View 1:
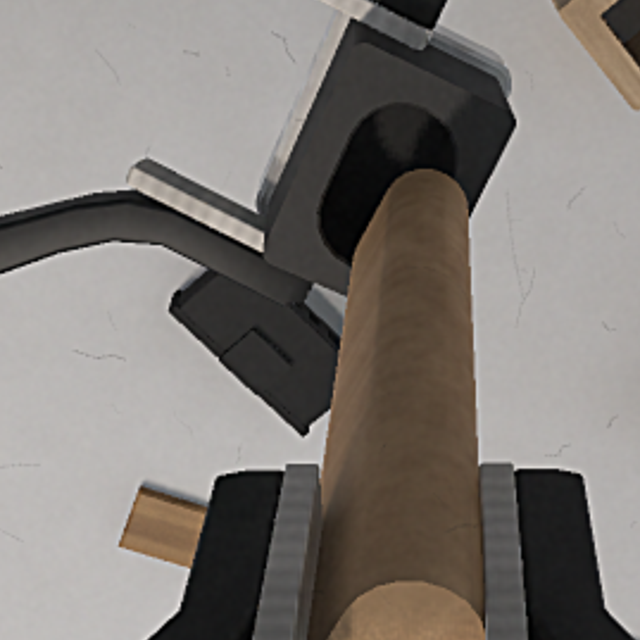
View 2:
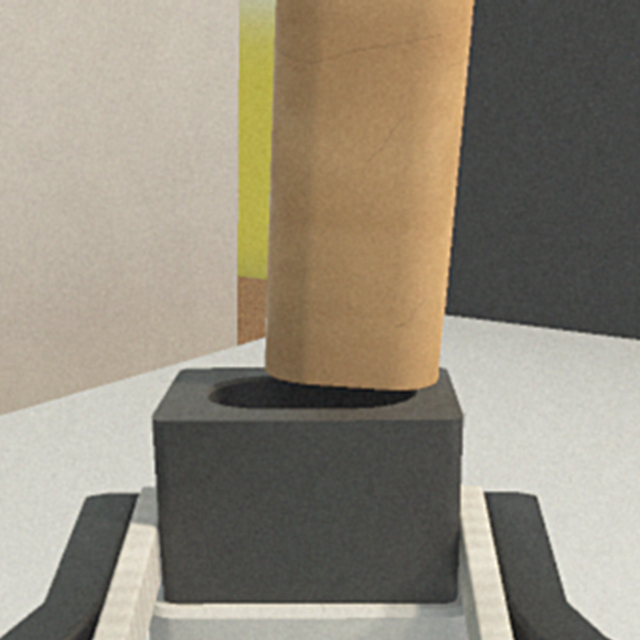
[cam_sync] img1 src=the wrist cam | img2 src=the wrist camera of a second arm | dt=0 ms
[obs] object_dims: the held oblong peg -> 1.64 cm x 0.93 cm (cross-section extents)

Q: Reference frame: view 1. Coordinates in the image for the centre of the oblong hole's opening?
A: [387, 189]
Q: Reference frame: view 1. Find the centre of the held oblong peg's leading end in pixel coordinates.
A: [409, 237]
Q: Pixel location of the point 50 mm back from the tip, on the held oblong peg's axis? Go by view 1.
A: [396, 465]
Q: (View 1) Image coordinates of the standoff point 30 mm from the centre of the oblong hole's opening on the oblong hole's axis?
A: [398, 288]
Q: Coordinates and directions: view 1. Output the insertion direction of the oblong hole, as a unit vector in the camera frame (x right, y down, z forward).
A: [-0.06, -0.48, 0.88]
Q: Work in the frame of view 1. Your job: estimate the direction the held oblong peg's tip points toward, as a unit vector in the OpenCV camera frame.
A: [0.01, -0.51, 0.86]
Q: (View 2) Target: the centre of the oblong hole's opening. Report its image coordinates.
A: [310, 391]
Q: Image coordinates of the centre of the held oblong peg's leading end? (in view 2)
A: [351, 372]
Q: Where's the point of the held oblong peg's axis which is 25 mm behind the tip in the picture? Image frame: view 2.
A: [368, 88]
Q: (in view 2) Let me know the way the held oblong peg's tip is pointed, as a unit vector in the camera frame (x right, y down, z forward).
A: [-0.06, 0.92, 0.39]
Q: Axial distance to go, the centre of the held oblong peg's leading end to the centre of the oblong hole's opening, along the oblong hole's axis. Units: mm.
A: 0.7 mm
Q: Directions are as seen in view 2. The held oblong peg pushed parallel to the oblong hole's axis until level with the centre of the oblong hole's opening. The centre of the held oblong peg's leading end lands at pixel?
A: [351, 379]
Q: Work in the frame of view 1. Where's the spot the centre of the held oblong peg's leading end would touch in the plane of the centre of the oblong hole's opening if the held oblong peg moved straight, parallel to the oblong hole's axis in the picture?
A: [409, 235]
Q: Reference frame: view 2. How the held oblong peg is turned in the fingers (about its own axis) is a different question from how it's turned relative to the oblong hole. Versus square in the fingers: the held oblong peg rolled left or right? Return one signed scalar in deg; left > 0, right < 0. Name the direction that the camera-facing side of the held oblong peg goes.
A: +29
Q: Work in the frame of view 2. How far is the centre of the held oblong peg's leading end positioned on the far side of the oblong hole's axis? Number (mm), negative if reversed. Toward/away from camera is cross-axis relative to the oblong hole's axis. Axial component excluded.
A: +4.4
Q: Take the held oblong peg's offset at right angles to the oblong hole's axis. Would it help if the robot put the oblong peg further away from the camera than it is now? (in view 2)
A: No
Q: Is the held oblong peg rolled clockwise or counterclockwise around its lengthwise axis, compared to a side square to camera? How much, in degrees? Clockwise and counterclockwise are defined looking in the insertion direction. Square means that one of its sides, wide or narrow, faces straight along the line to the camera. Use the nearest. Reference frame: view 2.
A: clockwise, 1°
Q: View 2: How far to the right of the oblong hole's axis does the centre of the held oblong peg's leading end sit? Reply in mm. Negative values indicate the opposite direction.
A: +3.8
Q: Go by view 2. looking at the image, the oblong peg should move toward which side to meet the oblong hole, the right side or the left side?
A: the left side
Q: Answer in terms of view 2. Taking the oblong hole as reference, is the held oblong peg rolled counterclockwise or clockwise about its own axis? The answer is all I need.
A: clockwise
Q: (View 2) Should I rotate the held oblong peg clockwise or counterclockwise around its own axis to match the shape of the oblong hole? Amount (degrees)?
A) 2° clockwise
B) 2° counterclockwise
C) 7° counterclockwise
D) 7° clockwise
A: B
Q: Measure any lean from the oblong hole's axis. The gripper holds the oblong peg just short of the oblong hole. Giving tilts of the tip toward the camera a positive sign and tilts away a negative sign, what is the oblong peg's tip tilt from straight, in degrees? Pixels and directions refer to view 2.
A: -3°
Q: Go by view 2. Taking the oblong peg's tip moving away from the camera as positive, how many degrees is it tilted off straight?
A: 3°
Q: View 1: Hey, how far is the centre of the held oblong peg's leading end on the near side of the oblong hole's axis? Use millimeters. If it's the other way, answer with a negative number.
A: -5.5
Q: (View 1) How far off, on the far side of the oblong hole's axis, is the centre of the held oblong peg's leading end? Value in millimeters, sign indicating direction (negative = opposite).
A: +5.5
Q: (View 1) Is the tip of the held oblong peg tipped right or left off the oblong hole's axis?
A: right
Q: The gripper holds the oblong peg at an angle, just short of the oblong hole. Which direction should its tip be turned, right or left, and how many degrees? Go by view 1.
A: Left, 4 degrees
